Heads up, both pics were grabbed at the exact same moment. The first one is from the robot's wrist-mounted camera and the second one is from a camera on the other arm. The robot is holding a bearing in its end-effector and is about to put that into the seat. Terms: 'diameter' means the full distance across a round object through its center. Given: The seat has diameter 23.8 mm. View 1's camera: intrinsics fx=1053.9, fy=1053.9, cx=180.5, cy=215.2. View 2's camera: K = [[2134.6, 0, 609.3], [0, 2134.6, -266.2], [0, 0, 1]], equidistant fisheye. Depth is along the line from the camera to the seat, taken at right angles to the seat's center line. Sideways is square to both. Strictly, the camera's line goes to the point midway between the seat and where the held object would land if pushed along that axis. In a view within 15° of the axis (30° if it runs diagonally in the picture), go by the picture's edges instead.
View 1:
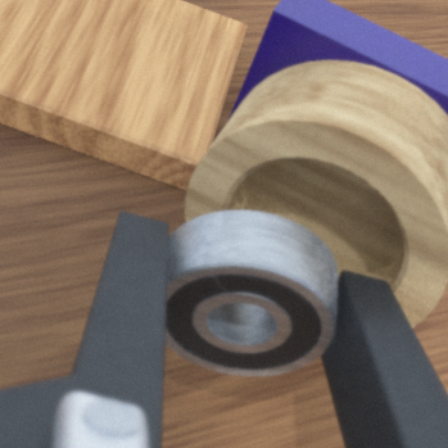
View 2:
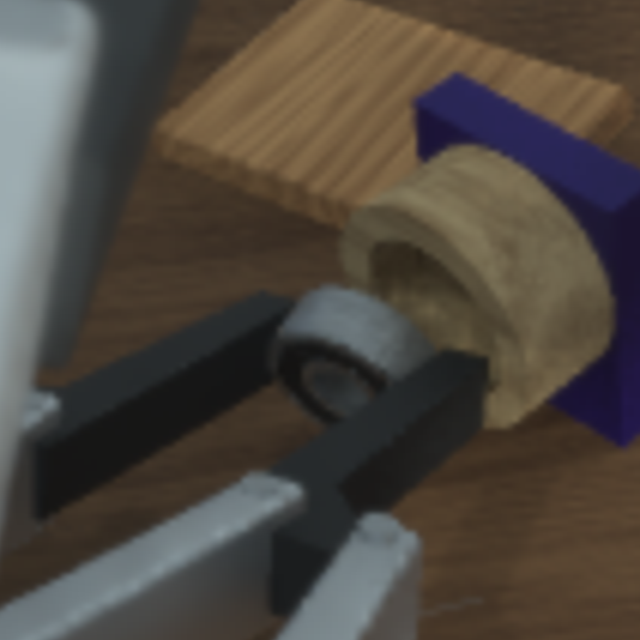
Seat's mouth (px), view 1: (311, 240)
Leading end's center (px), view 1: (247, 271)
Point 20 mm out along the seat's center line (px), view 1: (262, 339)
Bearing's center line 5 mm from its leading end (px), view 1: (244, 302)
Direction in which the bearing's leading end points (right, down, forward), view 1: [0.13, -0.73, 0.67]
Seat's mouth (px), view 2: (432, 319)
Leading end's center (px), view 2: (370, 347)
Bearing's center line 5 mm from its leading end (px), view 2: (353, 373)
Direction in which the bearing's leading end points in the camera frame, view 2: [0.40, -0.53, 0.74]
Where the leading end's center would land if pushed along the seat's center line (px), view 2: (407, 320)
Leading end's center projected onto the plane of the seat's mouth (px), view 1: (265, 240)
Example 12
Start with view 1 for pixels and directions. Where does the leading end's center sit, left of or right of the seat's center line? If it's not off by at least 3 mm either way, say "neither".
Left
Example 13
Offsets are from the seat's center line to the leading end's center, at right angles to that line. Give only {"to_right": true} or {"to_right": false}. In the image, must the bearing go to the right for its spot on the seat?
{"to_right": true}
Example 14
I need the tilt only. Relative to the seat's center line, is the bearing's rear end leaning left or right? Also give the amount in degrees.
Right, 17°
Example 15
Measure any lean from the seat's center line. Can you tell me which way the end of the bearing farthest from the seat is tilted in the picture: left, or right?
Right
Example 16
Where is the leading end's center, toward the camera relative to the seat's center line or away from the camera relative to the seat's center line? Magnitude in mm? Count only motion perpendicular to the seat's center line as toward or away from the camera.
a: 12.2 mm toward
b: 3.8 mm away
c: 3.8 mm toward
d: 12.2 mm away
b
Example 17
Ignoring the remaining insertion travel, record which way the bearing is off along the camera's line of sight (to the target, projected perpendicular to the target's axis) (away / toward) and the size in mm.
Away, 3.8 mm
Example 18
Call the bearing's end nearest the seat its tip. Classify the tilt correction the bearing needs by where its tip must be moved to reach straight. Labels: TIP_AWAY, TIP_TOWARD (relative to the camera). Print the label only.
TIP_AWAY
